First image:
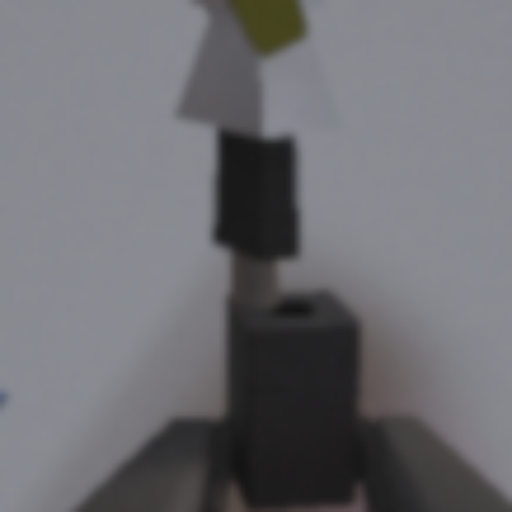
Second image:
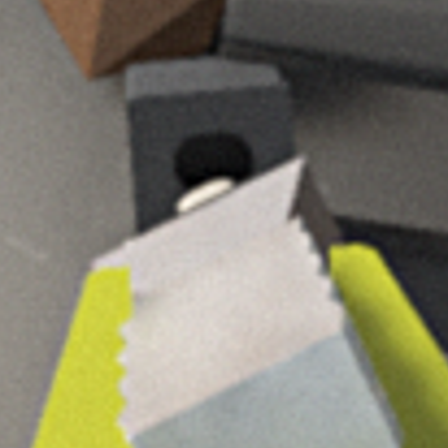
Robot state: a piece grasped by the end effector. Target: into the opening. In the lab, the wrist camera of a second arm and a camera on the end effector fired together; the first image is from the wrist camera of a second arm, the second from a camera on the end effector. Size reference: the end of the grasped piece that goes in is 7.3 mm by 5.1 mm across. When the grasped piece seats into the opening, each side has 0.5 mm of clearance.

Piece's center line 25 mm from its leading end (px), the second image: (227,276)
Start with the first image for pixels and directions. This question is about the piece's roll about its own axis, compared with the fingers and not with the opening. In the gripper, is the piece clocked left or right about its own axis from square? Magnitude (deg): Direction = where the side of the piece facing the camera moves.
21.0° right
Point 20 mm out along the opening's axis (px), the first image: (293,149)
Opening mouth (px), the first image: (291,308)
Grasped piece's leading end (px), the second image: (212,211)
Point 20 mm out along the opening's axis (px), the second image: (224,206)
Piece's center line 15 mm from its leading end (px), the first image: (255,182)
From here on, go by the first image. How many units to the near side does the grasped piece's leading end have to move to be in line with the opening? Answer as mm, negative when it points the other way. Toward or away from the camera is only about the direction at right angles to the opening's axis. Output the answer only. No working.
0
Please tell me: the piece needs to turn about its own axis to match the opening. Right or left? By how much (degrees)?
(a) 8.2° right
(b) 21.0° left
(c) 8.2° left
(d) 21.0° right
b
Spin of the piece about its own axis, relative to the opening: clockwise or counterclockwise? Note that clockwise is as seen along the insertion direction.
Counterclockwise
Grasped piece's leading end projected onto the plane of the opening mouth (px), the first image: (255,309)
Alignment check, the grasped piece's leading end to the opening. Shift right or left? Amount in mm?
5 mm right
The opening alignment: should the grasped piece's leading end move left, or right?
Right
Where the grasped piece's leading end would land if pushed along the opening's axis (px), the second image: (212,209)
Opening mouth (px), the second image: (213,163)
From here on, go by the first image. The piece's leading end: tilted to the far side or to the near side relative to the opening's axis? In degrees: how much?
0.0°
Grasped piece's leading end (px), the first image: (255,301)
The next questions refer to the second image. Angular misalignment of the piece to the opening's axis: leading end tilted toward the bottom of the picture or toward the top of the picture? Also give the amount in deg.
0.0°
